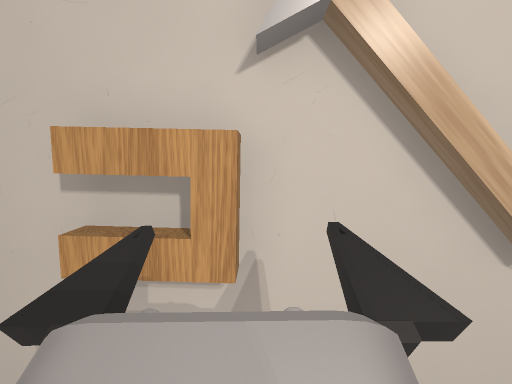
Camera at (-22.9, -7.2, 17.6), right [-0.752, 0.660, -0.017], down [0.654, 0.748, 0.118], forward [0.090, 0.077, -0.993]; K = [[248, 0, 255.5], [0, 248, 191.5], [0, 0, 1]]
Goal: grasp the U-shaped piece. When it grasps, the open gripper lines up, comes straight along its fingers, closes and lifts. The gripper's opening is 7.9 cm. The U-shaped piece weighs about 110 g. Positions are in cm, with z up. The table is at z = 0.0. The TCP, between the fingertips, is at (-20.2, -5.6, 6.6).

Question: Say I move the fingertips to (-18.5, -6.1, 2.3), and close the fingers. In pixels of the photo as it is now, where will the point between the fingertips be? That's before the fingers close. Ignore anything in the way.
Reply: (219, 222)

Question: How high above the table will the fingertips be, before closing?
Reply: 2.3 cm

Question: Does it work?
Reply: Yes.
